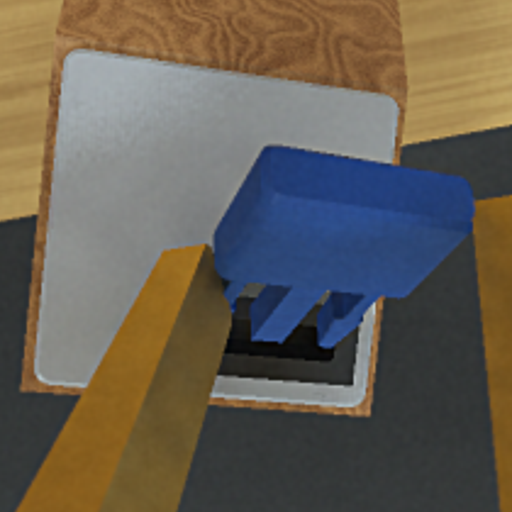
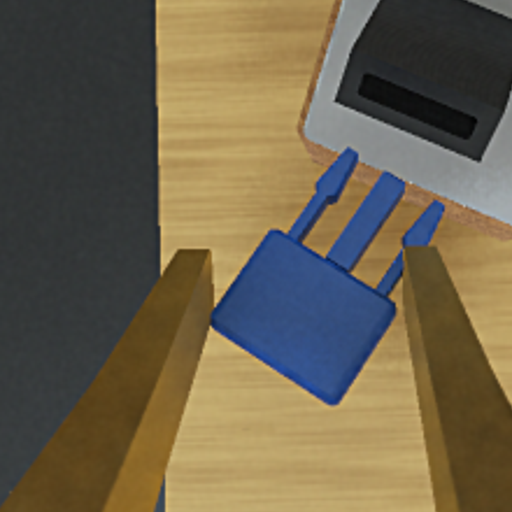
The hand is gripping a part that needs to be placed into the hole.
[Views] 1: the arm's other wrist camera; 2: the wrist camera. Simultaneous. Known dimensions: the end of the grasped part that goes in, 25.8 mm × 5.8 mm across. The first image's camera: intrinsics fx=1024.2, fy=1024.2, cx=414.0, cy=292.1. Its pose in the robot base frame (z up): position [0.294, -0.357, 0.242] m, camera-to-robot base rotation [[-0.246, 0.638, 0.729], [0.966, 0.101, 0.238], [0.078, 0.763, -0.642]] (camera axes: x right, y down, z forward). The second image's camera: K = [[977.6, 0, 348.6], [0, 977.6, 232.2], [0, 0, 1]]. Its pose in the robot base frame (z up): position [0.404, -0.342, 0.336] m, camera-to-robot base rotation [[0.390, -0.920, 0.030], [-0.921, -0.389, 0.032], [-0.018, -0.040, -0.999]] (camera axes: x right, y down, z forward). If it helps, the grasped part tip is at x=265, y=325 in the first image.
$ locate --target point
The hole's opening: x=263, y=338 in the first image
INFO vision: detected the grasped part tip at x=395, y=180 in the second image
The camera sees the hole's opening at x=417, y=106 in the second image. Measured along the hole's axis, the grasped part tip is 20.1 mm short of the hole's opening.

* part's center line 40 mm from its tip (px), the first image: x=361, y=204
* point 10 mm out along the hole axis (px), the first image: x=268, y=346
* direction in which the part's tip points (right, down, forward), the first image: [-0.43, 0.42, 0.80]
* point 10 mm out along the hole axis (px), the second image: x=405, y=132
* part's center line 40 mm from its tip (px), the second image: x=284, y=344
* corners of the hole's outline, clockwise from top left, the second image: x=364, y=71, x=479, y=118, x=468, y=141, x=356, y=94
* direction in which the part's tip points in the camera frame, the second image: [0.55, -0.80, 0.25]
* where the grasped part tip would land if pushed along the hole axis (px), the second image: x=419, y=126
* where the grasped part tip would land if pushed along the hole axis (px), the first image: x=255, y=312

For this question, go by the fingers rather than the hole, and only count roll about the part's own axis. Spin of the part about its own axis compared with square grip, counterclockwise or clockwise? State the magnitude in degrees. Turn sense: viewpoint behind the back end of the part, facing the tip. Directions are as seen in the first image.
0°

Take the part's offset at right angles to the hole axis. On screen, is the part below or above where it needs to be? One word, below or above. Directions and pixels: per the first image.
above

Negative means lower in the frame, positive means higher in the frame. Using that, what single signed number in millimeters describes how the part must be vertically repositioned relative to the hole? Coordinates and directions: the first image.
-5 mm

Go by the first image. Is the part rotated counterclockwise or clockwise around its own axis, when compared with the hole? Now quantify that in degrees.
counterclockwise, 2°

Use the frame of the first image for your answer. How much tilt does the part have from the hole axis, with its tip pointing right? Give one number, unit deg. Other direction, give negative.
-14

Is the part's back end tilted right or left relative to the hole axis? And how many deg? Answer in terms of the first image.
right, 14°

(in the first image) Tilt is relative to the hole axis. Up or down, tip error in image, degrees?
Down 29°

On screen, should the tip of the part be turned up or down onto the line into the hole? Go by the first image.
up

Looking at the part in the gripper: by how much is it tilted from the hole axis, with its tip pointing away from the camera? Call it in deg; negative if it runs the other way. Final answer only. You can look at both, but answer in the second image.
-32
